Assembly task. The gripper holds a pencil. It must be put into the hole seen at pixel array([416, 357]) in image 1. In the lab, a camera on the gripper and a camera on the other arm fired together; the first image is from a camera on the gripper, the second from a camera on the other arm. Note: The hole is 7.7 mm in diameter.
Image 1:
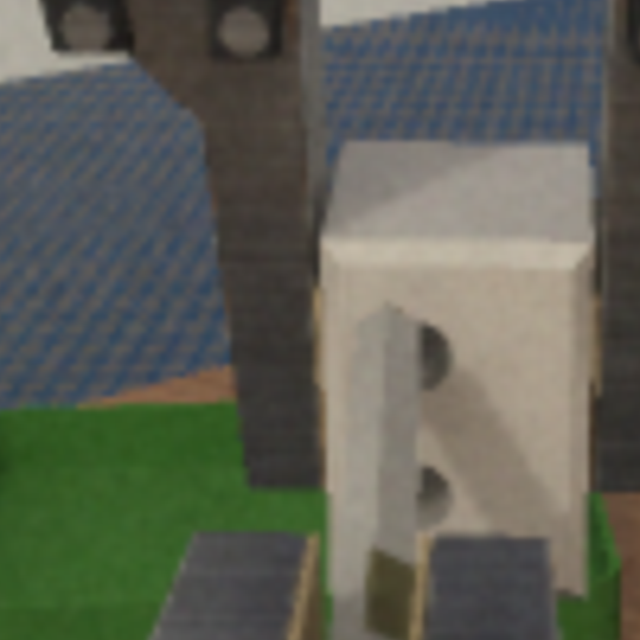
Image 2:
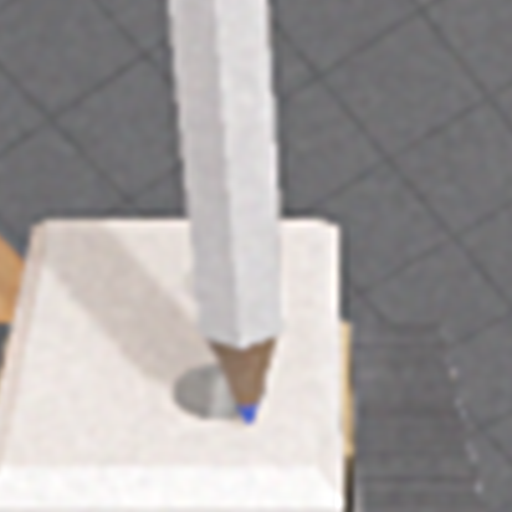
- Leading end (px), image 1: (389, 306)
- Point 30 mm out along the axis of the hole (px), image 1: (401, 474)
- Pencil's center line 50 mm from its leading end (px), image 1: (379, 511)
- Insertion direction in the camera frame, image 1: [0.01, -0.51, 0.86]
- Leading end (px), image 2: (249, 422)
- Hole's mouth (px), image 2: (219, 391)
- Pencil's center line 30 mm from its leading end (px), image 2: (223, 70)
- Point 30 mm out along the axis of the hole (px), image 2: (207, 48)
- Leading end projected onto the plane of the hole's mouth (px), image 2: (249, 437)
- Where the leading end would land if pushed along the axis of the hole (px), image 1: (390, 301)

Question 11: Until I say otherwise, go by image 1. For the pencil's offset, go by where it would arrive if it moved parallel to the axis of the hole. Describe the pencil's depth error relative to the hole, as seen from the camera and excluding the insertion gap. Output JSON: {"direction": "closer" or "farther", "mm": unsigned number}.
{"direction": "closer", "mm": 6}

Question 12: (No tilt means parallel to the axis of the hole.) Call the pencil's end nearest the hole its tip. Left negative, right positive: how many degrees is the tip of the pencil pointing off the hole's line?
-2°

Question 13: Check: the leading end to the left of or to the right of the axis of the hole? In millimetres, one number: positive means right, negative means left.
-3

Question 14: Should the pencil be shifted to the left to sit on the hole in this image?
No
